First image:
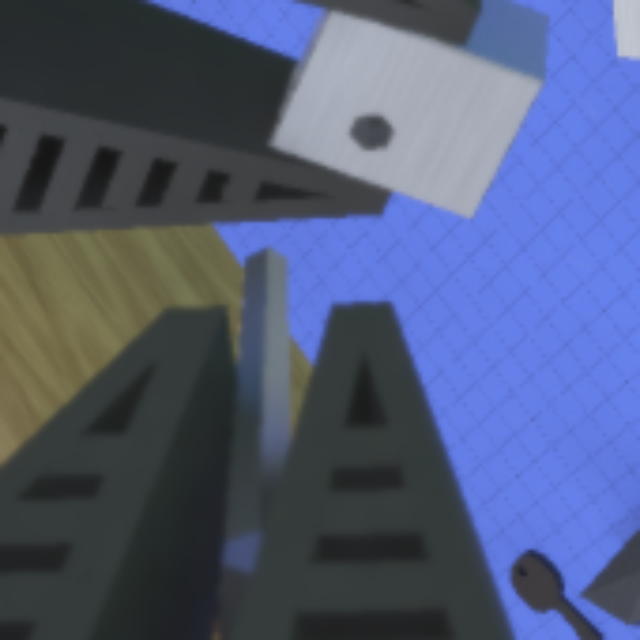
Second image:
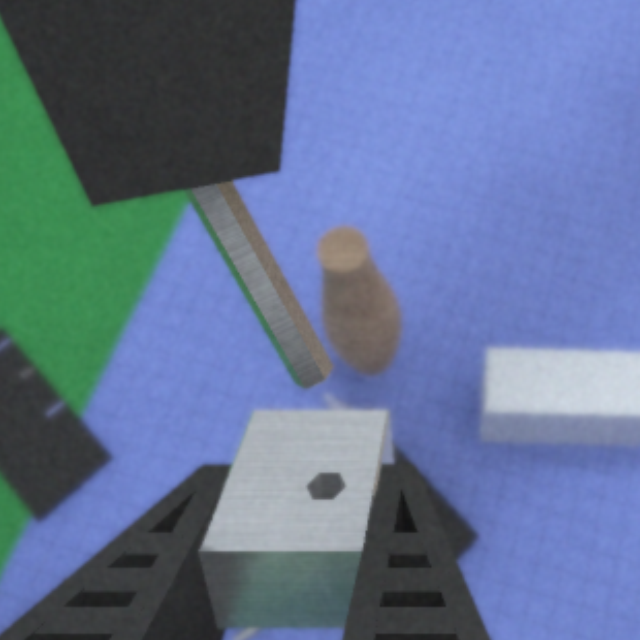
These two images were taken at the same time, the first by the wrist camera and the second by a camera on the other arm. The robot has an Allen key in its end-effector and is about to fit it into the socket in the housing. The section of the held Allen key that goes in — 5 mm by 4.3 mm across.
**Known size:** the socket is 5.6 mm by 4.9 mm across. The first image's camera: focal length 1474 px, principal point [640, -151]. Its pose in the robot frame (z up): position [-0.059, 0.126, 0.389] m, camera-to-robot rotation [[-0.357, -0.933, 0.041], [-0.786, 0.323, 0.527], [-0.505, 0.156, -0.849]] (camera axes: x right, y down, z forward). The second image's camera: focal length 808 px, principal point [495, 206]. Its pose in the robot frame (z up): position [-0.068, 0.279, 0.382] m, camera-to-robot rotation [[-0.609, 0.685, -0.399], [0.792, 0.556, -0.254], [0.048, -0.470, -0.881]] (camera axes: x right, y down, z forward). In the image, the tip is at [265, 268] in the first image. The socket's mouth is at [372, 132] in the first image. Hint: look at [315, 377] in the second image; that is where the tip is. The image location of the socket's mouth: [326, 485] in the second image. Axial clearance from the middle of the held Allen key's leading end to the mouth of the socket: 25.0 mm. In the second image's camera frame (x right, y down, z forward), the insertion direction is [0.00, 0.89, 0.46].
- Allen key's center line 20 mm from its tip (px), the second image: [235, 234]
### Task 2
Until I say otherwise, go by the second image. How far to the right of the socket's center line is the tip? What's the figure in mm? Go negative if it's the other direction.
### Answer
0.5
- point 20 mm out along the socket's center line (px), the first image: [345, 241]
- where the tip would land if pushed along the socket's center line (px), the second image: [335, 525]
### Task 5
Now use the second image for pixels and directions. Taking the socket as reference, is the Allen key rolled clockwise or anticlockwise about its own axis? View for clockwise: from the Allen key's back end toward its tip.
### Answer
anticlockwise
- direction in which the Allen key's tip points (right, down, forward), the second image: [0.35, 0.86, 0.38]
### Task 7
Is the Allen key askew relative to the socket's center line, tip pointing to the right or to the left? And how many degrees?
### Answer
right, 18.8 degrees
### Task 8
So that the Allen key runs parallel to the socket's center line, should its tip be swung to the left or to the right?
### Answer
left
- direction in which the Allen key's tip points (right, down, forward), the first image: [-0.23, -0.11, 0.97]
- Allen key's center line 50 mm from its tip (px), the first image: [256, 541]
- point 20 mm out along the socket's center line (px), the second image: [311, 373]
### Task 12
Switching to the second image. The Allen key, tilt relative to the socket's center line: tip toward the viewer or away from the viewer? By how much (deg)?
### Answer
toward, 9.5 degrees
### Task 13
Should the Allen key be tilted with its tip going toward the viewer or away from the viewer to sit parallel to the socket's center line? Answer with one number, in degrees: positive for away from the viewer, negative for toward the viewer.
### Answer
9.5
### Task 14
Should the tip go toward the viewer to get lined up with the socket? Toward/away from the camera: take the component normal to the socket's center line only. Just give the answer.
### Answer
no
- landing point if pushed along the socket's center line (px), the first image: [309, 128]
